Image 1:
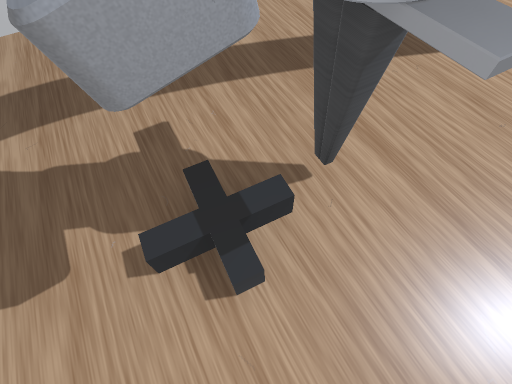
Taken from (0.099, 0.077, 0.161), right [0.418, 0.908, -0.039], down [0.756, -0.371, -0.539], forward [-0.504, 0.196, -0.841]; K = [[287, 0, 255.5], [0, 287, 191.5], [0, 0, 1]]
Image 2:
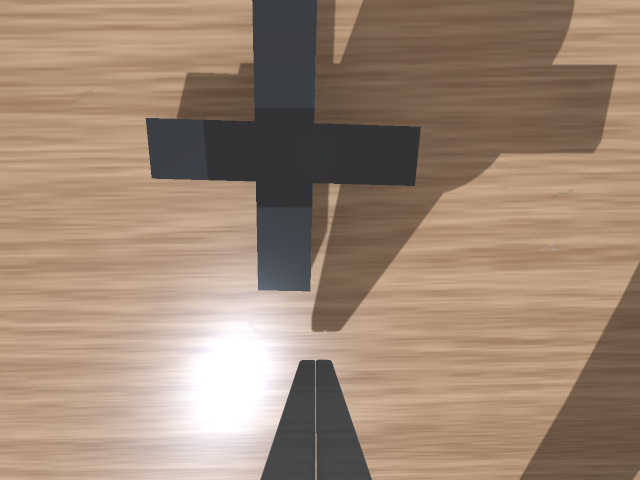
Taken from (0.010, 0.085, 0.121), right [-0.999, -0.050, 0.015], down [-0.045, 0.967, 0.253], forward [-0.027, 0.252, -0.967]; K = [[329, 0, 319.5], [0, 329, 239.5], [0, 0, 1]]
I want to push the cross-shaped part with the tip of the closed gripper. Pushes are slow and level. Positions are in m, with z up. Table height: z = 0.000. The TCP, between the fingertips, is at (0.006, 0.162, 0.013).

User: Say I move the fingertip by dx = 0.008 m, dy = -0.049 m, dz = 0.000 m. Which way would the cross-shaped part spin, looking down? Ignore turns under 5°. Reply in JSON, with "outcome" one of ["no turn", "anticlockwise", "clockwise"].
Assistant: {"outcome": "no turn"}
